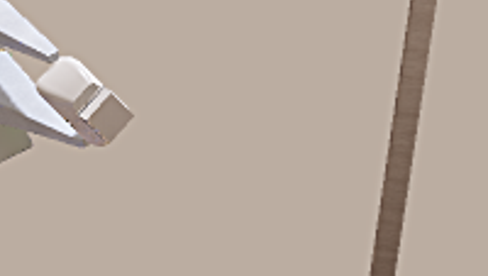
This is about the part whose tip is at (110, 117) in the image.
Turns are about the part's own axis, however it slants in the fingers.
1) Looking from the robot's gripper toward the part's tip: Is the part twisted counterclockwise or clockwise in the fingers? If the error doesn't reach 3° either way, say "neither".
clockwise
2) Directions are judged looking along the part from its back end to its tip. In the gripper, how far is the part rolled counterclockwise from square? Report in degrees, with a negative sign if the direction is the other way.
-22
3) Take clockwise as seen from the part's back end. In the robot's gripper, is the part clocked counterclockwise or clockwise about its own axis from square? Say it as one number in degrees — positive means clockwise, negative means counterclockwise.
22
